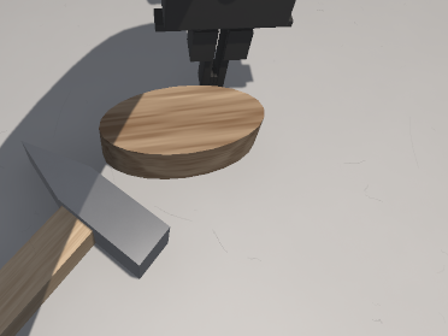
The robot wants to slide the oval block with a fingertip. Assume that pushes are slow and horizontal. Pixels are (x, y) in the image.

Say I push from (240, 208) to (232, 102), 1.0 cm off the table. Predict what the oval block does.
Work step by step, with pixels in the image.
In the image, it goes mostly up.
The center of mass is at (180, 132). Projected to the push's height, it's at (180, 138).
The push's line passes right of the center of mass.
Pushing up, right of the center of mass, turns it counterclockwise.
Answer: It slides, and turns counterclockwise by about 45° (seen from above).
